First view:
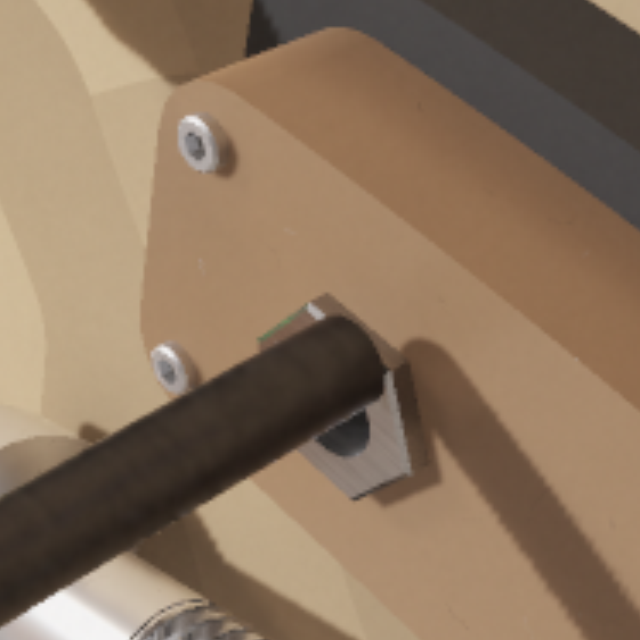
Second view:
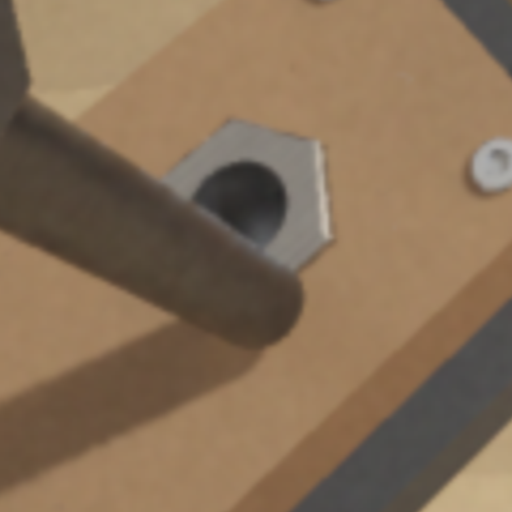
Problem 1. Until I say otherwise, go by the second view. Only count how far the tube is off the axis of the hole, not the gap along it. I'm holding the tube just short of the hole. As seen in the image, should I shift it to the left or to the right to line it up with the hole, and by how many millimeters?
To the left, 4.3 mm

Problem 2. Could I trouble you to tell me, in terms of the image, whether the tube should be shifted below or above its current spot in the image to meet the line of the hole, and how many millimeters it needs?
Above, 7.8 mm
